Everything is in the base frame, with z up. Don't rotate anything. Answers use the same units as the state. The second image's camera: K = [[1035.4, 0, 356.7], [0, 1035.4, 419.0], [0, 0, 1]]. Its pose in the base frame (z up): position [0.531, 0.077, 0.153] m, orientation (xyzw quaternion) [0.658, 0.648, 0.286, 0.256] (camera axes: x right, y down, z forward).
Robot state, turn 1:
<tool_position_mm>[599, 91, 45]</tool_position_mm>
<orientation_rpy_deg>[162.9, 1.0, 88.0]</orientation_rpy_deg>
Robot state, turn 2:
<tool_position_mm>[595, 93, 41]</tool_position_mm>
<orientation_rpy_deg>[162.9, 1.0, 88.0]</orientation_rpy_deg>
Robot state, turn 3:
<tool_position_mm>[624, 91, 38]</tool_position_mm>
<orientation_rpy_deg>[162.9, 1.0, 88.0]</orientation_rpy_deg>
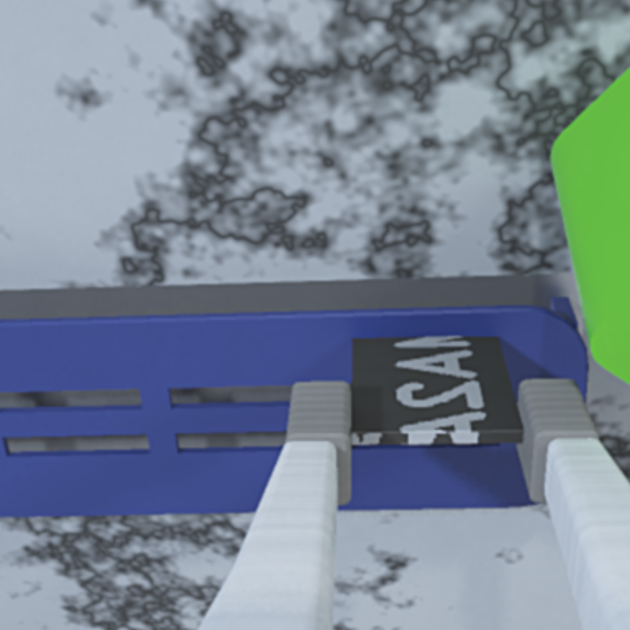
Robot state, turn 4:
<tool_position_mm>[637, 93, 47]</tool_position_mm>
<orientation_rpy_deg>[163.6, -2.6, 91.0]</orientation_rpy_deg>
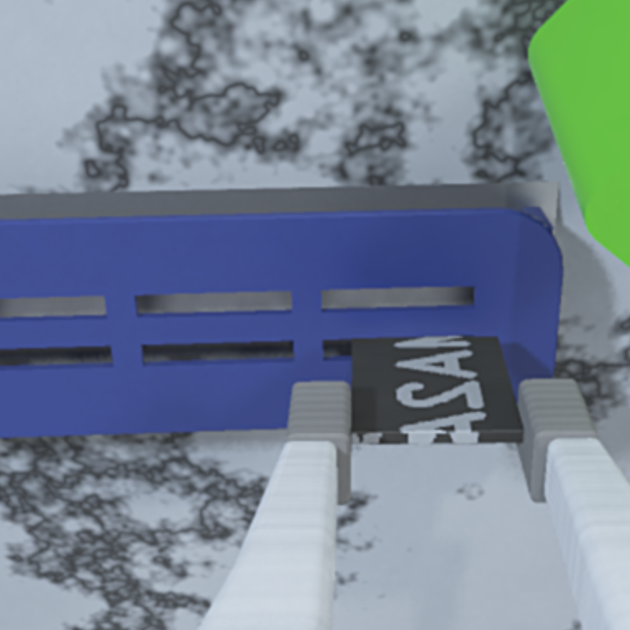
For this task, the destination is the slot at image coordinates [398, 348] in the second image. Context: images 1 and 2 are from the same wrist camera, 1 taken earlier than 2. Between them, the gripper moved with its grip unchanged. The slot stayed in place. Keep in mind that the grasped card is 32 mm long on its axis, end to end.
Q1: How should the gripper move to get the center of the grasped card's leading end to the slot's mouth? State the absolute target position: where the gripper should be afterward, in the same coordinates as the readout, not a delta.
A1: [642, 89, 43]
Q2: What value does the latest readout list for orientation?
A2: [163.6, -2.6, 91.0]
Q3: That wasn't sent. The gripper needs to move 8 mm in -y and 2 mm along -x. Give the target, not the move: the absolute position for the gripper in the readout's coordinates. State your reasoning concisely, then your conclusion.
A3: Now at [637, 93, 47]
Move by [-2, -8, 0]
x: 637 - 2 = 635
y: 93 - 8 = 85
z: 47 + 0 = 47
Final answer: [635, 85, 47]
